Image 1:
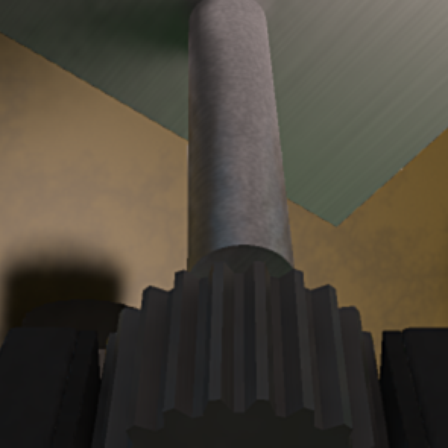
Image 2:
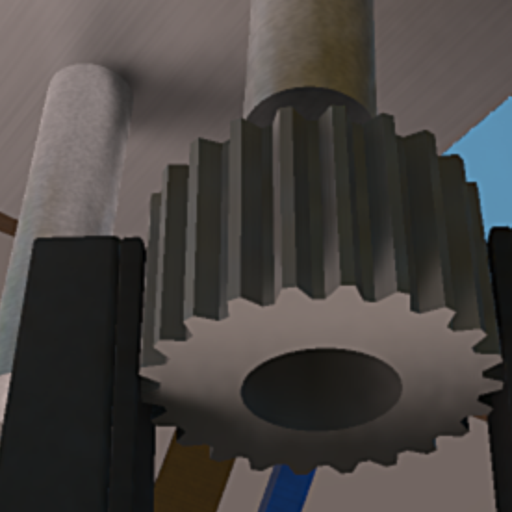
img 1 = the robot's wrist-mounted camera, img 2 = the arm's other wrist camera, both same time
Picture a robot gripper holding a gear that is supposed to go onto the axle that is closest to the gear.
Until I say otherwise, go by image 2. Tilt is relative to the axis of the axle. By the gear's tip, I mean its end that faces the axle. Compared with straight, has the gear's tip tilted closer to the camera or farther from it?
Closer to the camera.

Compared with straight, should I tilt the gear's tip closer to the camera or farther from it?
Farther from the camera.

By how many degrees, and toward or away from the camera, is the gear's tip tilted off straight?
4 degrees, toward the camera.

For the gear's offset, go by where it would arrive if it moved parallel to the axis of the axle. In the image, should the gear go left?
Yes

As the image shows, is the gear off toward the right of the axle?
Yes

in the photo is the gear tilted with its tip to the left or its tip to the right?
left
